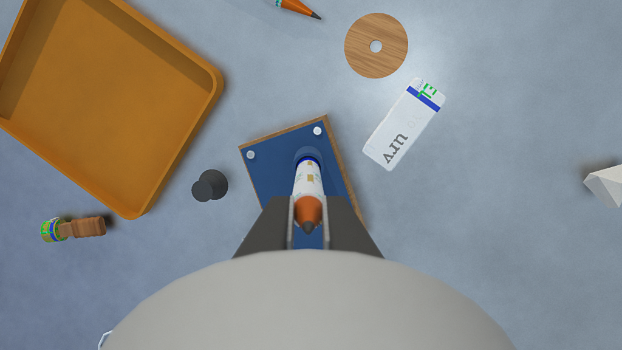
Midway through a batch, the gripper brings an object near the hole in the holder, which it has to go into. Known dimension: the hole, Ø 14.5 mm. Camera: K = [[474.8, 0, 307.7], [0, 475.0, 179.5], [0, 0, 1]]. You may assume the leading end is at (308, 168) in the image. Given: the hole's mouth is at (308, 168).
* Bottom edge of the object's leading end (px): (308, 177)
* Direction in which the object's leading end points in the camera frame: [0.00, -0.15, 0.99]
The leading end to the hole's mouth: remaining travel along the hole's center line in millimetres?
Hard to tell when looking along the axis: probably 0 to 24 mm. A side view would settle it.
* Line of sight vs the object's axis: 7°
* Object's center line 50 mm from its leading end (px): (308, 181)
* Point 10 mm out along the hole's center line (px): (308, 170)
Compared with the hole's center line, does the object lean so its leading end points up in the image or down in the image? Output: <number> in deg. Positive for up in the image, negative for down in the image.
0
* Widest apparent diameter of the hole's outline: 25 px
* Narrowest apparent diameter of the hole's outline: 25 px
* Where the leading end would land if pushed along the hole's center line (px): (308, 168)
